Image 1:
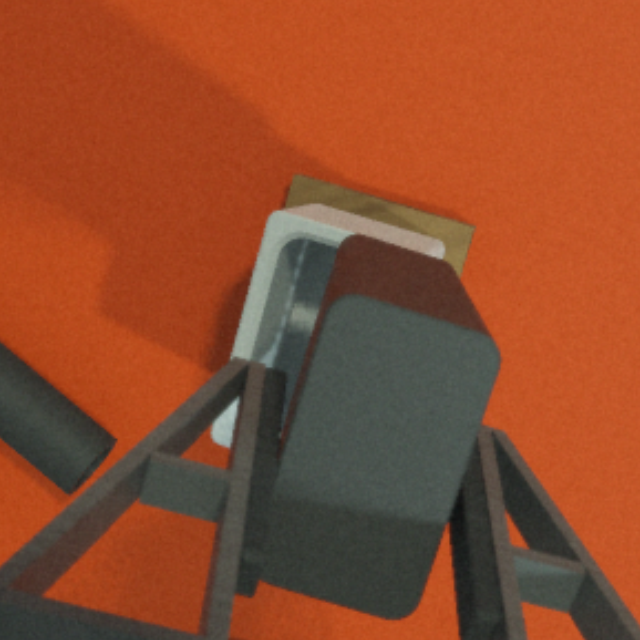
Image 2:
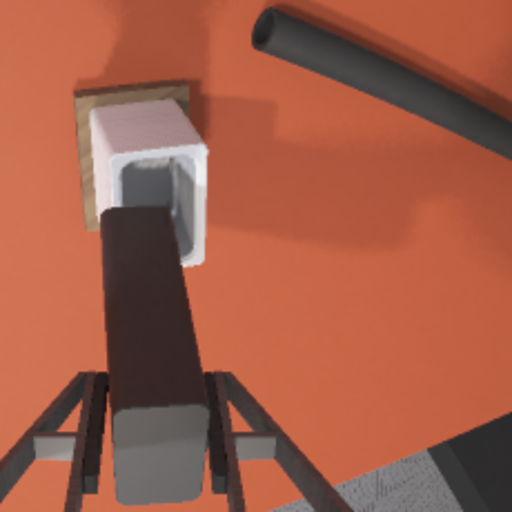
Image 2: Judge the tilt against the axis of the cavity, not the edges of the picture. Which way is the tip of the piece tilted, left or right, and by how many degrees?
Right, 8.3 degrees

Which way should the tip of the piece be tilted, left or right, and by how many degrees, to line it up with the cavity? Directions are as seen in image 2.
Left, 8.3 degrees

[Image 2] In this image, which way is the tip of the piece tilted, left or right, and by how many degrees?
Right, 8.3 degrees

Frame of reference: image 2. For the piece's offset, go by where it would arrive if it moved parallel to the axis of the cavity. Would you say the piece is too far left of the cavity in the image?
Yes

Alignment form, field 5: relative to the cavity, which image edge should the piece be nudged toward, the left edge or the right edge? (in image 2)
Right edge

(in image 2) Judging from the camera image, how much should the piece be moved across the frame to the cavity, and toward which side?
9.3 mm toward the right

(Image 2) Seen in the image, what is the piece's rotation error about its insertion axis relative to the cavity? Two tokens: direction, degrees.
clockwise 1.6

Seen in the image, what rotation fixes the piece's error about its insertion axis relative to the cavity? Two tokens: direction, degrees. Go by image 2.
anticlockwise 1.6

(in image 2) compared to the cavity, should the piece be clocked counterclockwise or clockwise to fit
counterclockwise

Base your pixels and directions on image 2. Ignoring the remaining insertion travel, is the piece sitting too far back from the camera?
Yes.

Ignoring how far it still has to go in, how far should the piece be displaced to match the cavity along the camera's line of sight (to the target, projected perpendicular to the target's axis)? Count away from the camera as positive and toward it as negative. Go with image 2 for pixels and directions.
-1.9 mm
